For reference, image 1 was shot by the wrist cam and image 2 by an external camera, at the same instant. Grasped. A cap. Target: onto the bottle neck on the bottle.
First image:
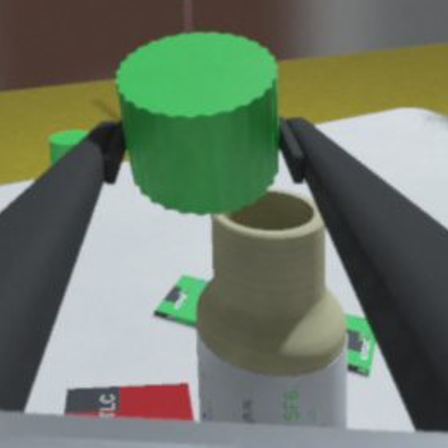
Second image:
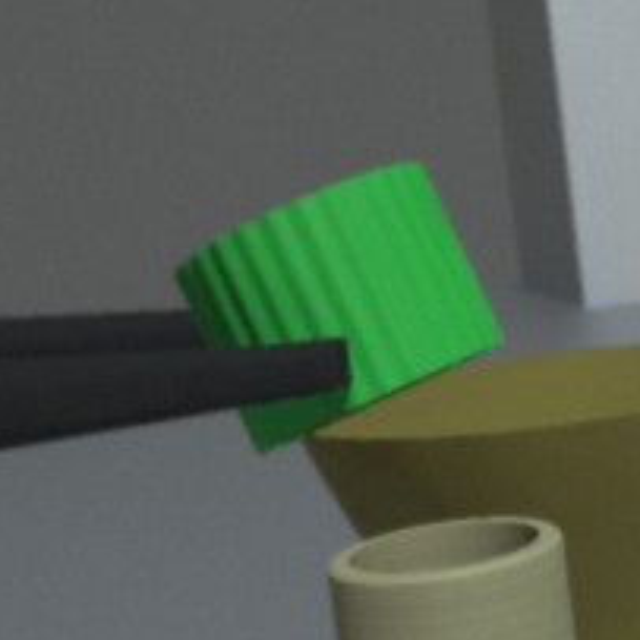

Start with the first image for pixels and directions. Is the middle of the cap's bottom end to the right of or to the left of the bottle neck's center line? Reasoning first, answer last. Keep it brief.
Bottom at [203, 162], bottle neck at [266, 209]
Gap along the axis ≈ 15.8 mm
Pushed straight on, it lands at [205, 227]
Its miss has a component of 61.4 px to the left
Scale that way ≈ 4.31 px/mm
Offset = 61.4 / 4.31 = 14.2 mm
=> Left

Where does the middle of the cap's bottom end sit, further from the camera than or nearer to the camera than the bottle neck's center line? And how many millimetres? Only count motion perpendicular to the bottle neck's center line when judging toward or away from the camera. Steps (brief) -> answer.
The first image: bottom at [203, 162], bottle neck at [266, 209]
The second image: bottom at [383, 397], bottle neck at [444, 546]
Let g be the gap along the axis, d the offset away from the first image's camera, and s the offset to the right in the first image
s ≈ -14.3 mm
In the first image it looks 9.6 mm out along the axis: 0.91 g + 0.42 d + 0.02 s = 9.6
In the second image it looks -5.1 mm across the axis (right is positive): 0.94 d - 0.35 s = -5.1
Solving: g = 15.8 mm, d = -10.8 mm
=> Nearer, 10.8 mm

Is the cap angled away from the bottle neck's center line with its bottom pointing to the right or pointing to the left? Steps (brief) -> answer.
Bottom at [203, 162]
20 mm back along its center line: [196, 87]
If it were straight, that would be at [200, 75]
The difference has a component of 2.5 px to the left
At about 4.66 px/mm, that's 2.5 / 4.66 = 0.5 mm
Its top leans asin(0.5 / 20) = 1° that way, so its bottom points to the right
=> Right

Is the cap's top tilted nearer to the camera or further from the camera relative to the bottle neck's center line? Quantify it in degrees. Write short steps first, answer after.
If it were straight, the cap would be seen about 69° from end-on
It's seen about 50° from end-on
Its top leans 69 - 50 = 19° nearer to the camera, so its bottom points further from the camera
=> Nearer, 19°
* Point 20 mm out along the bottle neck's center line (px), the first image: [265, 129]
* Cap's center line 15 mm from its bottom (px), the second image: [332, 288]
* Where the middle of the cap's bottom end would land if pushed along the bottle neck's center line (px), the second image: [400, 521]

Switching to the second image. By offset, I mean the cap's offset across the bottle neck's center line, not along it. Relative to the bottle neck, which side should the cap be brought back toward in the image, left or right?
Right

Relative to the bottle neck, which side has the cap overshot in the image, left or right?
Left
